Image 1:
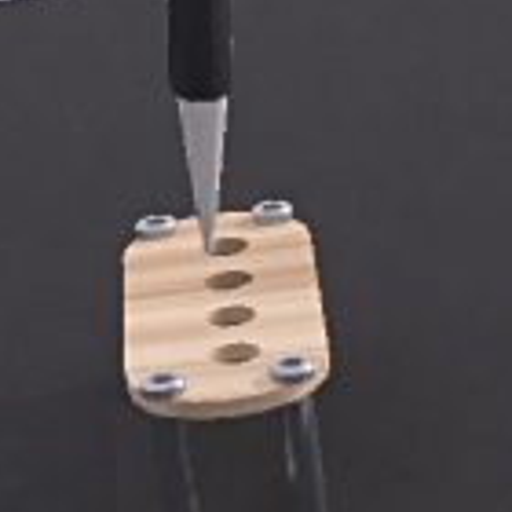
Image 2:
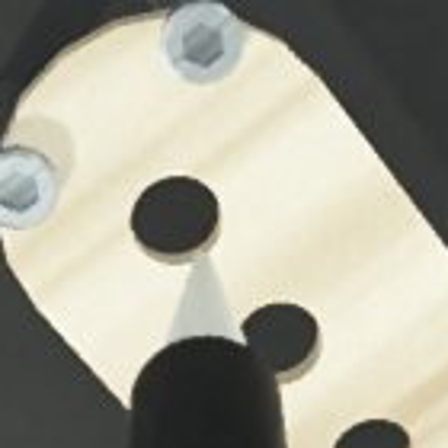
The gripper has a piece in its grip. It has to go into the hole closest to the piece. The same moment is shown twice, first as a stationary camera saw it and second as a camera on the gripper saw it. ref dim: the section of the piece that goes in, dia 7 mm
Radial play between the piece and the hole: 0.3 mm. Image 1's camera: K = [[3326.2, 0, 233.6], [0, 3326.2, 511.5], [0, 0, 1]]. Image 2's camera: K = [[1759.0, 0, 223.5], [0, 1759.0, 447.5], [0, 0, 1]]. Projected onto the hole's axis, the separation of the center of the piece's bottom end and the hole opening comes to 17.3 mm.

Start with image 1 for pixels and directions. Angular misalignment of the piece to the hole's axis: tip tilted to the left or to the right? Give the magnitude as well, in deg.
Left, 4.9 degrees
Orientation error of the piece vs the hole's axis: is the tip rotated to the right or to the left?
Left
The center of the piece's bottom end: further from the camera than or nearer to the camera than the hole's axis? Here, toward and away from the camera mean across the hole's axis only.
Nearer
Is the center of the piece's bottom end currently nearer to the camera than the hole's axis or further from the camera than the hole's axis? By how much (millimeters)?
Nearer, 2.1 mm
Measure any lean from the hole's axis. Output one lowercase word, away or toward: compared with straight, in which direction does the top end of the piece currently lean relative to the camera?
toward
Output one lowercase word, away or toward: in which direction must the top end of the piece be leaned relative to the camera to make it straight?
away
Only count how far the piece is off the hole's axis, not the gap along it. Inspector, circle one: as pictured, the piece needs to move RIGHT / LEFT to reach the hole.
Right
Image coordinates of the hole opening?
[234, 353]
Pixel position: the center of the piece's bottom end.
[208, 249]
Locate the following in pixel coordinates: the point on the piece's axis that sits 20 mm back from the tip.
[203, 118]
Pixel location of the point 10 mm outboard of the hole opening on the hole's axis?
[226, 290]
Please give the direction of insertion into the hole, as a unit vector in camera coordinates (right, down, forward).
[0.12, 0.89, 0.44]
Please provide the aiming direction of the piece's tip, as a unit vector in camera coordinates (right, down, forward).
[0.03, 0.87, 0.49]
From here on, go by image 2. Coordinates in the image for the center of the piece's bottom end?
[202, 261]
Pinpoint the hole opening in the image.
[176, 221]
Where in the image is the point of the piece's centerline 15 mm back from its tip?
[204, 342]
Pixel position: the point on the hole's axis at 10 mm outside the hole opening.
[190, 263]
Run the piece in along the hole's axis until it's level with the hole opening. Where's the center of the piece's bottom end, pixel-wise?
[178, 188]
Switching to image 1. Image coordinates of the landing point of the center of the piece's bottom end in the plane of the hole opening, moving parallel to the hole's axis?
[222, 360]
